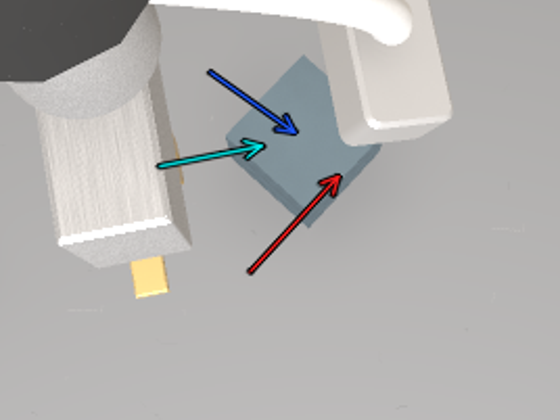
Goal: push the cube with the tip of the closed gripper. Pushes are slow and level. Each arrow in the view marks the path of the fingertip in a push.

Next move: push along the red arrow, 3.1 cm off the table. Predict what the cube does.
It slides, and turns counterclockwise by about 40° (seen from above).
